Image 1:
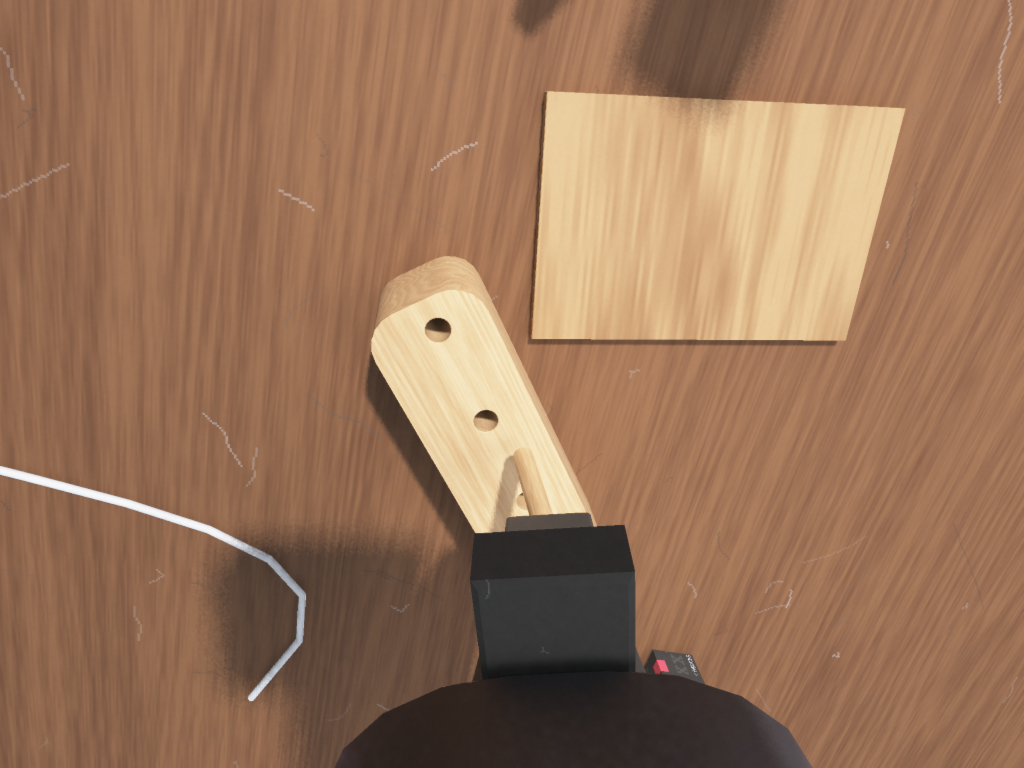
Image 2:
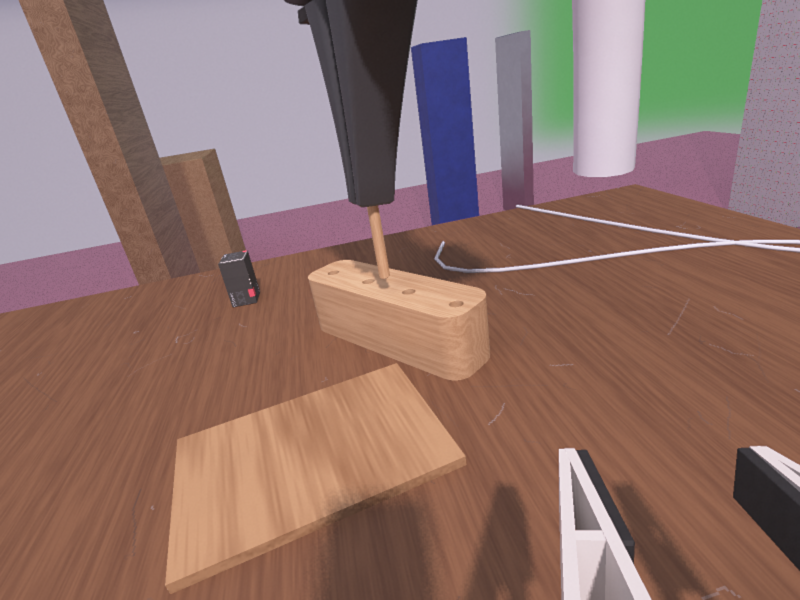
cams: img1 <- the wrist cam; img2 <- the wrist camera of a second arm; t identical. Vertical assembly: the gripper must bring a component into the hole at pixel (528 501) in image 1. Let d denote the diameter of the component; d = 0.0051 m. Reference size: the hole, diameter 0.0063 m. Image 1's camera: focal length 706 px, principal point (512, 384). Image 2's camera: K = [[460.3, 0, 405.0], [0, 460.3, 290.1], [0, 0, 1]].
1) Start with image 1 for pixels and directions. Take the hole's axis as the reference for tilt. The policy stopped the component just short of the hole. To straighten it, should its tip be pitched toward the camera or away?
Its tip should be pitched toward the camera.
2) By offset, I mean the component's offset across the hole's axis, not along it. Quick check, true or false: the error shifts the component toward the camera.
True
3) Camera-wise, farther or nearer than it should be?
Nearer
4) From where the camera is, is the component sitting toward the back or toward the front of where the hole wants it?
front
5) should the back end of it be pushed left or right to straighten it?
left
